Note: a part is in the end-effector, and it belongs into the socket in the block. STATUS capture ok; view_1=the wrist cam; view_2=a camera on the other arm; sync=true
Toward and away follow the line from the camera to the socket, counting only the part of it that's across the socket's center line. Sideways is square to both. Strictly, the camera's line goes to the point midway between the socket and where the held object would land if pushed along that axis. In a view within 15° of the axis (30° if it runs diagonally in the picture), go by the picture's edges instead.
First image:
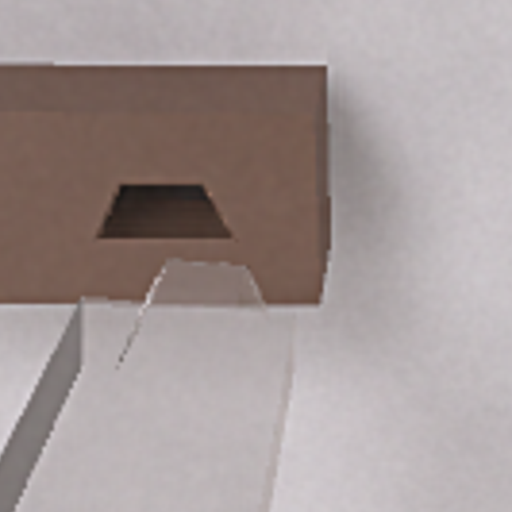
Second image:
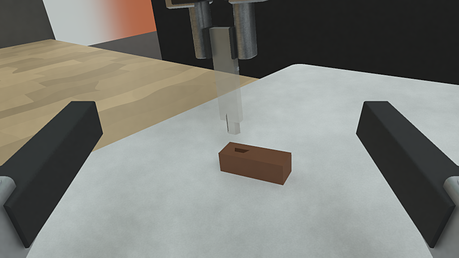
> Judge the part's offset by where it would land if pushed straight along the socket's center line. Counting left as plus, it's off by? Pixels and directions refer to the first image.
-5 mm

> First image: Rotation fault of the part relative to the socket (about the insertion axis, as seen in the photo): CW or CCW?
CW

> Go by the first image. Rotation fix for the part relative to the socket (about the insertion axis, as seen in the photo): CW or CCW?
CCW

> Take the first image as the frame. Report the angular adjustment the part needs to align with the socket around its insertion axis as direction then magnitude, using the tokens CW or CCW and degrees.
CCW 5
